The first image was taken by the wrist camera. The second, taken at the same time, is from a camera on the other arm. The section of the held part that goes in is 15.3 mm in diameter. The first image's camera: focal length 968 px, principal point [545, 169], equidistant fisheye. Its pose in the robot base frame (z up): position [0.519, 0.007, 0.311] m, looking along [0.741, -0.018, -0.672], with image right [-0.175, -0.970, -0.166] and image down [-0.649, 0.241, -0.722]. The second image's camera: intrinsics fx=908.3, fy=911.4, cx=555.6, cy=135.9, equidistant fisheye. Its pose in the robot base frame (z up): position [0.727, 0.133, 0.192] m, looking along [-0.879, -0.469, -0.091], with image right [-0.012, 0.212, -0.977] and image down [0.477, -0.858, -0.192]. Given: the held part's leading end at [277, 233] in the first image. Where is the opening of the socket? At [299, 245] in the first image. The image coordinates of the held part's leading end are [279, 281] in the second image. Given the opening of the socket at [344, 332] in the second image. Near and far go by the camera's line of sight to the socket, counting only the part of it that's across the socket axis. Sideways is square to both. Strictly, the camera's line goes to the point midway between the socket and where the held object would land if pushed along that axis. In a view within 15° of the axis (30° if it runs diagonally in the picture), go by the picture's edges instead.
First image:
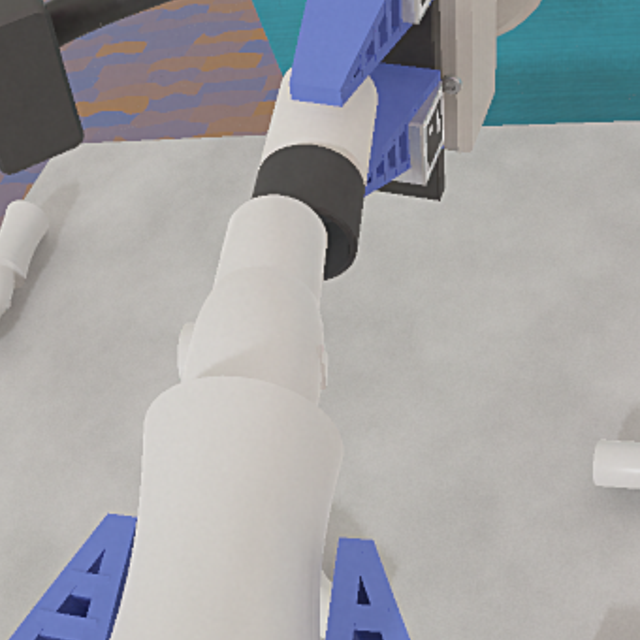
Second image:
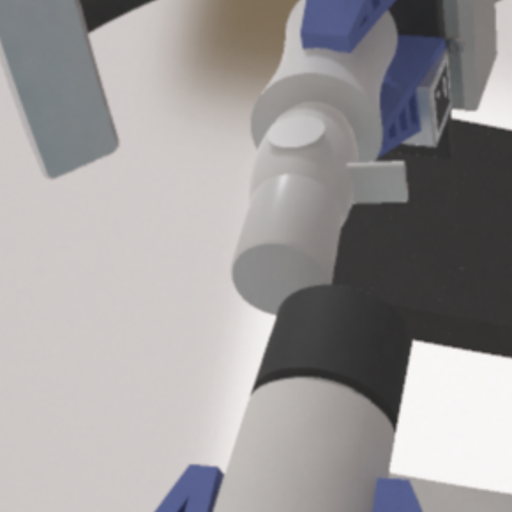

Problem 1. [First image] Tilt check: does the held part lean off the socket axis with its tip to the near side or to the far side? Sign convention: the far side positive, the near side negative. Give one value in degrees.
7

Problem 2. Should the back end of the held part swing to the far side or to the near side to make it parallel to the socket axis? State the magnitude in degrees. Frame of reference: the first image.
7 degrees to the far side

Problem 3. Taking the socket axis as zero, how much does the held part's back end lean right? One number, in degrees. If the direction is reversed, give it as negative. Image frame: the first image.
1

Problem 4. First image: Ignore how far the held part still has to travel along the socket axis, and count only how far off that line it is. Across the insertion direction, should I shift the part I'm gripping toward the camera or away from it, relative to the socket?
I should shift it away from the camera.

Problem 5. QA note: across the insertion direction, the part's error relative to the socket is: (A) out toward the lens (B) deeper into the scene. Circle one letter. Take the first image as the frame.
A
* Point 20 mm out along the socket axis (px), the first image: [283, 340]
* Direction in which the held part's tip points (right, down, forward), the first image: [-0.10, -0.58, 0.81]
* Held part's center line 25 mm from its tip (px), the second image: [303, 181]
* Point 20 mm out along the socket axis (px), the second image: [370, 235]
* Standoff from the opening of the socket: 8.5 mm
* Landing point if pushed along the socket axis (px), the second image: [264, 323]
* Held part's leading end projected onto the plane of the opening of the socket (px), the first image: [285, 194]
